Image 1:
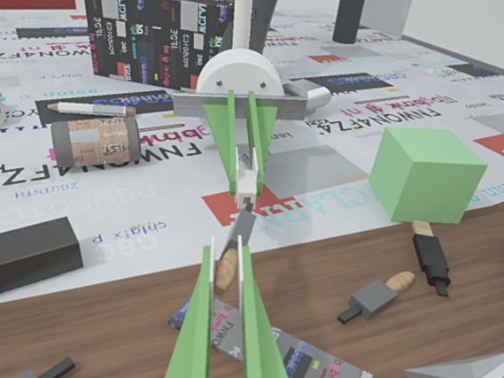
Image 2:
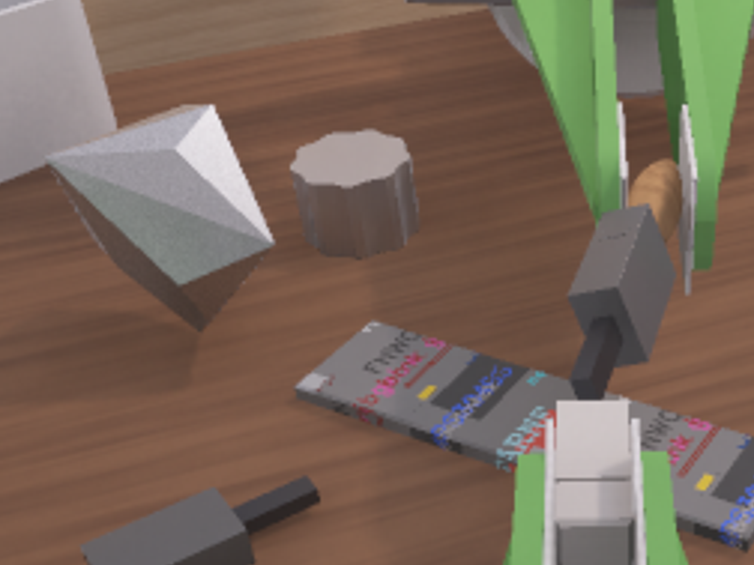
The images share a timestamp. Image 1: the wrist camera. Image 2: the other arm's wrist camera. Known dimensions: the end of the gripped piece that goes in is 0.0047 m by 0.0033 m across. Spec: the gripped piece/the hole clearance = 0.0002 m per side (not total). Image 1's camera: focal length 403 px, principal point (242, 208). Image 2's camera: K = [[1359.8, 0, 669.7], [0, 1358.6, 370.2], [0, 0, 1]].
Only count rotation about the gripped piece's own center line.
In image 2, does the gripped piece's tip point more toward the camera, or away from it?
Toward
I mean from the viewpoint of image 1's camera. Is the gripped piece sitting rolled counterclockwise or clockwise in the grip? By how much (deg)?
Clockwise, 22°
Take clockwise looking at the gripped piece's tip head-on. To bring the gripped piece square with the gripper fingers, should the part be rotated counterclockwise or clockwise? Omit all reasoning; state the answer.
Clockwise
